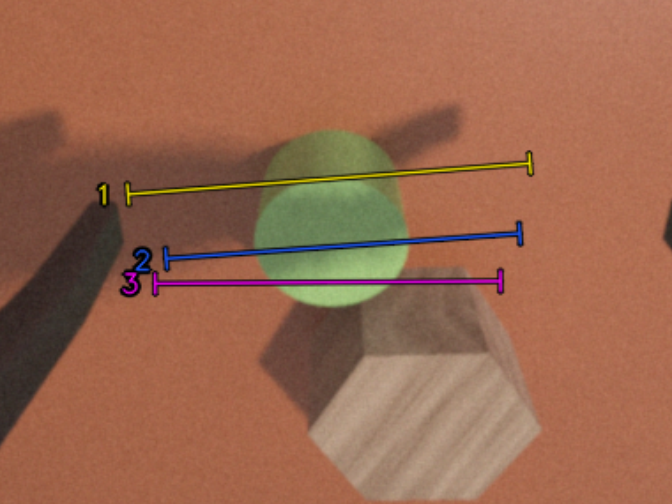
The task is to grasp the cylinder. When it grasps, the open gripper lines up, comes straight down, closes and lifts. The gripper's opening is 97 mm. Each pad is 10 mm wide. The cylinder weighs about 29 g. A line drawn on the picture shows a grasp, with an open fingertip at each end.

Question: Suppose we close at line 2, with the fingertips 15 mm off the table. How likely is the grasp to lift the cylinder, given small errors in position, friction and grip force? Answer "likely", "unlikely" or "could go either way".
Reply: likely
